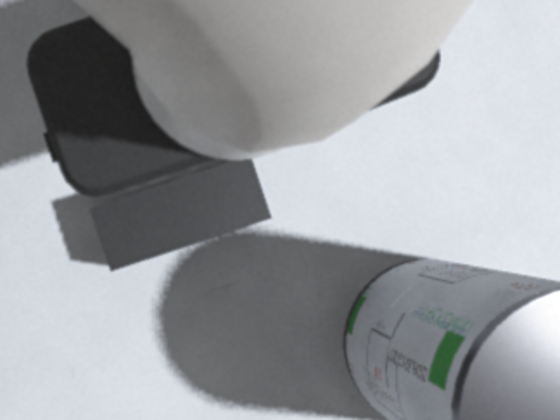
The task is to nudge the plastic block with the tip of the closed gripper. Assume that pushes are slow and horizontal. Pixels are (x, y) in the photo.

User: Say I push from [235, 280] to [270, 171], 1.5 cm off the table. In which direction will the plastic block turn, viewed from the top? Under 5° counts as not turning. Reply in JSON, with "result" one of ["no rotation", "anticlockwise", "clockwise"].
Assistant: {"result": "anticlockwise"}
